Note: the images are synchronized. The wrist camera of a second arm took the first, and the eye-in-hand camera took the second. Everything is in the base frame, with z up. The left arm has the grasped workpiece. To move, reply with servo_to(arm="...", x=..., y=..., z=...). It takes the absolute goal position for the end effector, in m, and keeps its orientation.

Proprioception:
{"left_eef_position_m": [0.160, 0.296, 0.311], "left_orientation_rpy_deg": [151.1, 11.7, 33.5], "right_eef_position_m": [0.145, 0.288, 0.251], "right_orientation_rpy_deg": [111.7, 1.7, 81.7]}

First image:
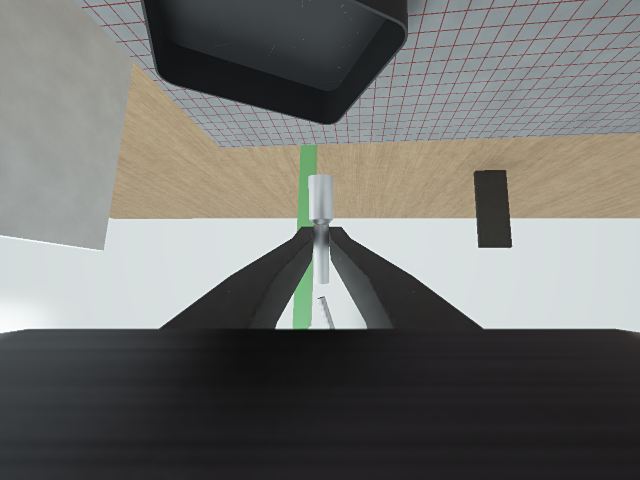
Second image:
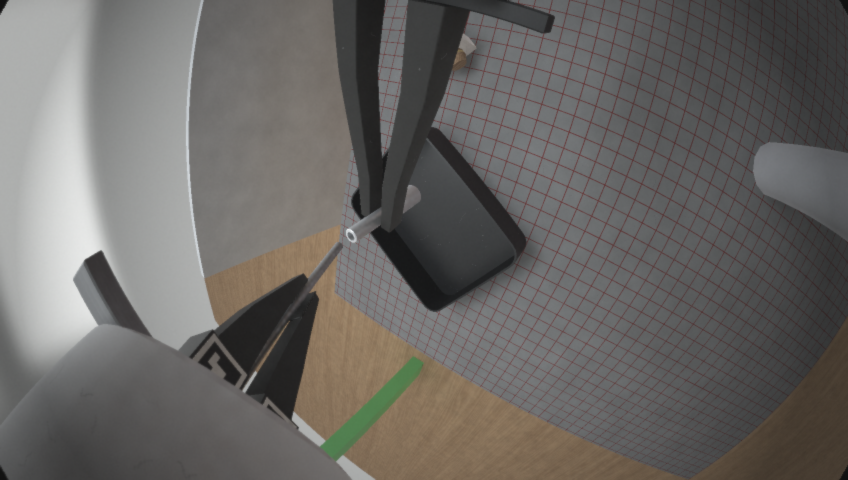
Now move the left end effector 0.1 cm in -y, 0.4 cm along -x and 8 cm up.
servo_to(arm="left", x=0.156, y=0.295, z=0.391)
